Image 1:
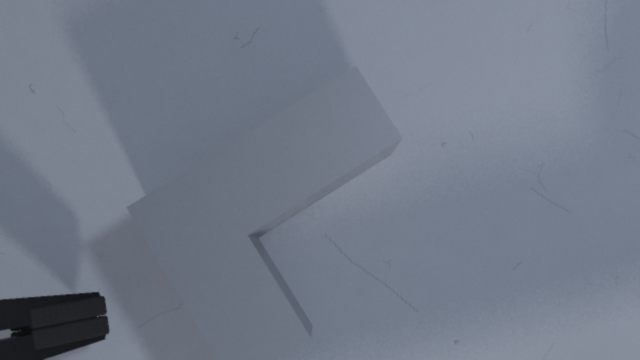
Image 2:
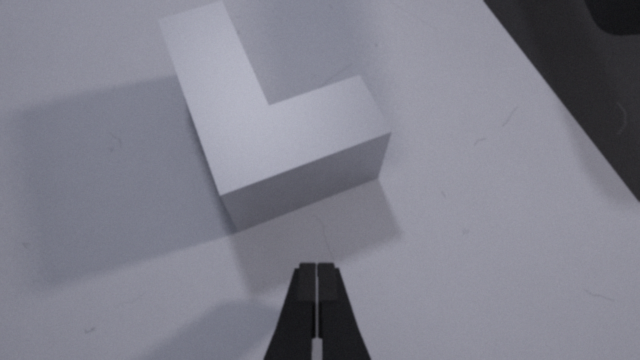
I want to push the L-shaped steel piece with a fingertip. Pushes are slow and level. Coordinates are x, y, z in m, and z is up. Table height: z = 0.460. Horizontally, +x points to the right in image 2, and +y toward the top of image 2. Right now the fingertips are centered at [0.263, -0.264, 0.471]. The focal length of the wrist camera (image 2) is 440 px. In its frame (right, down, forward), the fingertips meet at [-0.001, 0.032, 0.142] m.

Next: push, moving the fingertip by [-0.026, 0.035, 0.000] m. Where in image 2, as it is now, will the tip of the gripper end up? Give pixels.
[243, 181]

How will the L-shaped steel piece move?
It slides, and turns clockwise by about 20° (seen from above).

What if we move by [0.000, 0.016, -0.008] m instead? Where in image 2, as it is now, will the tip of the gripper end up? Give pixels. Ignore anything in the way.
[317, 237]
